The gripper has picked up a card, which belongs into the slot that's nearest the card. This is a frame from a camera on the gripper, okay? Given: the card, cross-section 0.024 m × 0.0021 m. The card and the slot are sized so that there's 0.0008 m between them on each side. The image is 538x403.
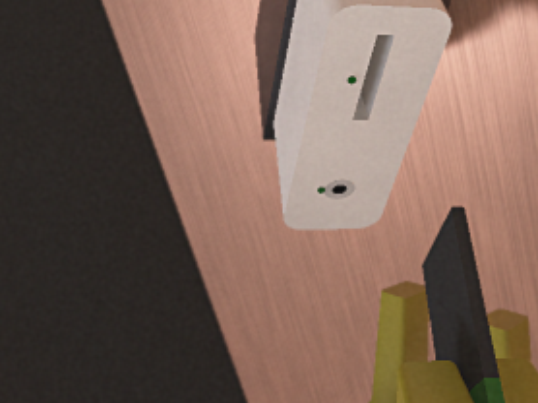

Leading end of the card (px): (441, 237)
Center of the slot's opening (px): (372, 79)
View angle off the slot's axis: 48 degrees
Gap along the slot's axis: 36.6 mm
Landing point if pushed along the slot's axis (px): (389, 79)
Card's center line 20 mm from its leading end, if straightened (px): (484, 370)
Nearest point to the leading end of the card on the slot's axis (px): (419, 238)
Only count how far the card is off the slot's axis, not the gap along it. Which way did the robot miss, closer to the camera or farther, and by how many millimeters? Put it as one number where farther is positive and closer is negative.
+1.4 mm
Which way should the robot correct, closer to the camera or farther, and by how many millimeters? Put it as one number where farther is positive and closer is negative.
-1.4 mm
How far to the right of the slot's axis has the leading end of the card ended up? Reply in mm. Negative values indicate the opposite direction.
3.6
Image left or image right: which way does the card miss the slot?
Image right
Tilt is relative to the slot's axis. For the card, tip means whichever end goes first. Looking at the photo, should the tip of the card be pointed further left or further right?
It should be pointed further left.
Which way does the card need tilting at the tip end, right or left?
Left
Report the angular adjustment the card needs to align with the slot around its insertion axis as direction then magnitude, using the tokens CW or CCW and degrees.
CW 6
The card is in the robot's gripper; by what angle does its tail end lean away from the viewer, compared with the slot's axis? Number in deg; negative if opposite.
8
